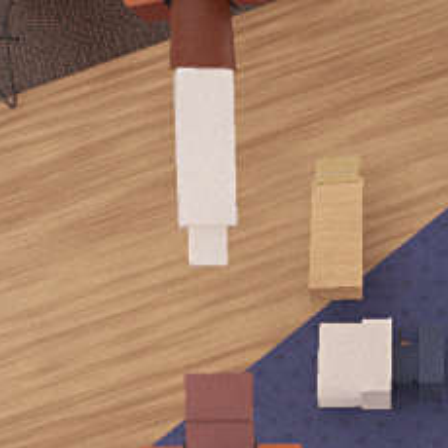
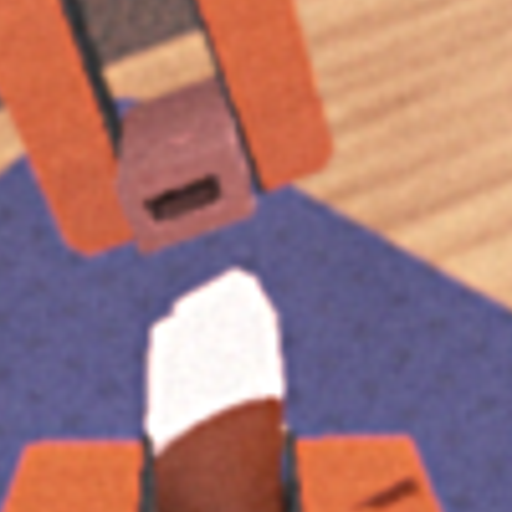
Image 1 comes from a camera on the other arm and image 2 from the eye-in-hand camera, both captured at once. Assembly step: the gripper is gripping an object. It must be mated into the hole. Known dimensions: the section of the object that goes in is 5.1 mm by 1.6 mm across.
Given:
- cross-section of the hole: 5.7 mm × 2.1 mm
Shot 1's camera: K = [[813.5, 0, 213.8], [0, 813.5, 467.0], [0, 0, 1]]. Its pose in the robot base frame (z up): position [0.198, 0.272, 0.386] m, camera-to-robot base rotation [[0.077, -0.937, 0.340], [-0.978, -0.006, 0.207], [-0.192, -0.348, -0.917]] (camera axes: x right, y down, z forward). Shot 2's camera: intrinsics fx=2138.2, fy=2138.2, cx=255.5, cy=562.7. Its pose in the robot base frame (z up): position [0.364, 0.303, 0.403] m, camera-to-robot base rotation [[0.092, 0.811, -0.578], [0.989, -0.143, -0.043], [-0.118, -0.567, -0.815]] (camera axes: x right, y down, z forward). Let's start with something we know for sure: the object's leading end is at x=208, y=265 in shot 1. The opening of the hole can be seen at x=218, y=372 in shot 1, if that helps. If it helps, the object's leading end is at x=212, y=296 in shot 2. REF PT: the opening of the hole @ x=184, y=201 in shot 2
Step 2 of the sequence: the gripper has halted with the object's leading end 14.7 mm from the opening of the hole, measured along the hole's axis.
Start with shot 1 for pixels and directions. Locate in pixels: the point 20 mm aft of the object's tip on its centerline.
x=204, y=114
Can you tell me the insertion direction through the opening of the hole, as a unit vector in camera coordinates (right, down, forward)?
[0.02, 0.99, 0.14]
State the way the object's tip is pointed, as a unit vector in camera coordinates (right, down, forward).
[0.03, 0.99, 0.14]
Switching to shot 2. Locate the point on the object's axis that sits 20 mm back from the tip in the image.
x=215, y=403
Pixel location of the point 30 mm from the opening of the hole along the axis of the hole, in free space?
x=181, y=339
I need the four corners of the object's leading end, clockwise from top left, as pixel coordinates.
x=175, y=304, x=238, y=269, x=249, y=287, x=186, y=323
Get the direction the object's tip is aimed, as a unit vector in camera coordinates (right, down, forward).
[-0.03, -0.44, 0.90]
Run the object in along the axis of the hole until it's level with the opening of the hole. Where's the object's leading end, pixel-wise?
x=211, y=232
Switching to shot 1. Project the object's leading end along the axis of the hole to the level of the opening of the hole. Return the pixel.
x=211, y=372
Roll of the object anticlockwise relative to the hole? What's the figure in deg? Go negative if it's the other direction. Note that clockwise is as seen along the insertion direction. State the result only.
10
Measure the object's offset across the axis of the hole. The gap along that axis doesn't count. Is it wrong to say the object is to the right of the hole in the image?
Yes
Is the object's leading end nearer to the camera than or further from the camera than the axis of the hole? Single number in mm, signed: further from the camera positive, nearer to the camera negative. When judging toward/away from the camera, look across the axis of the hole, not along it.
3
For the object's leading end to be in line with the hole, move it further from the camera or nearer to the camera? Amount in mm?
3 mm nearer
